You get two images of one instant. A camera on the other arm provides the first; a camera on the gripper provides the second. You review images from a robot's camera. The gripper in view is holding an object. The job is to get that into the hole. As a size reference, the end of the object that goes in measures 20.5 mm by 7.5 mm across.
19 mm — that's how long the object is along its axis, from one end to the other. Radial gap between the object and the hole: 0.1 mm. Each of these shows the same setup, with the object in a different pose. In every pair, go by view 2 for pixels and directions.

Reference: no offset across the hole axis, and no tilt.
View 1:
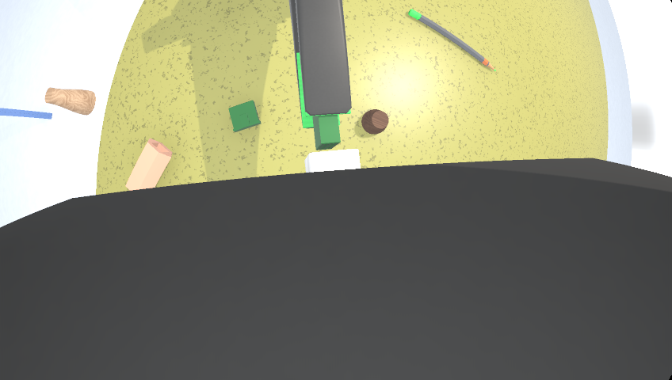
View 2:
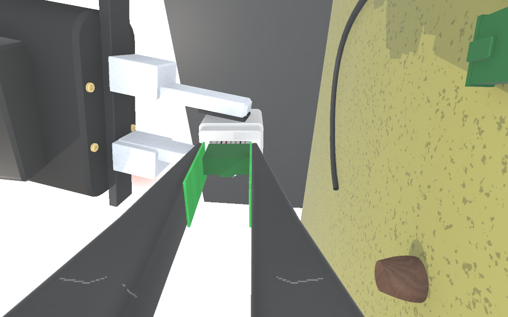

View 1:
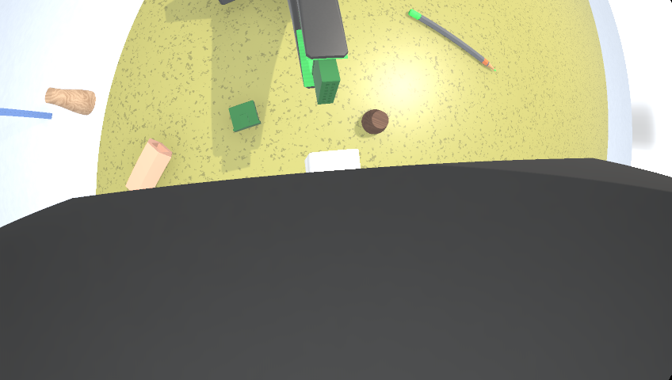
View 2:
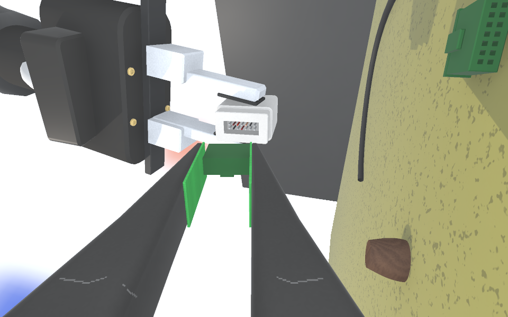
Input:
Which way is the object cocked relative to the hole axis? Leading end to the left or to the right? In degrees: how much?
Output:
10.0° left
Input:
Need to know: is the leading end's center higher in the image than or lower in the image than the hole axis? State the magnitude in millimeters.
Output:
3 mm lower
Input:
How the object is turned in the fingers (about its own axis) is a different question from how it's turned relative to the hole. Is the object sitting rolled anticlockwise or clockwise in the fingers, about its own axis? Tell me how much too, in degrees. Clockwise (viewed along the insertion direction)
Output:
0.0°
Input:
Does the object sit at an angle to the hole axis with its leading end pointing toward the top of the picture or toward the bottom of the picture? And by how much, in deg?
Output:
1.9° down
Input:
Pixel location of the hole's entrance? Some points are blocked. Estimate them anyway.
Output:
[241, 128]
